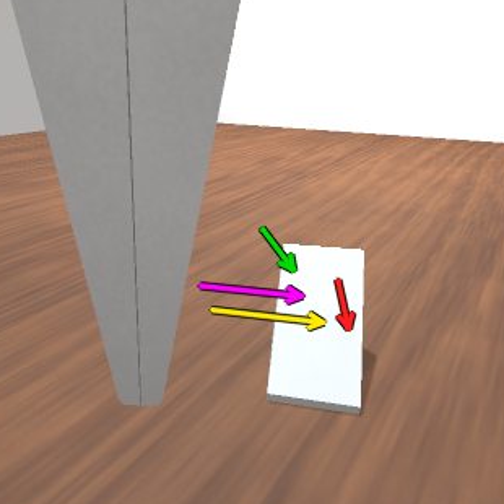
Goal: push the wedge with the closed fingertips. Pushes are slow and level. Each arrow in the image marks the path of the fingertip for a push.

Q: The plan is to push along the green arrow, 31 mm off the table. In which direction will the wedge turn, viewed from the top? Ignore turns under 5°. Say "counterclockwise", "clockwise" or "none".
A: counterclockwise
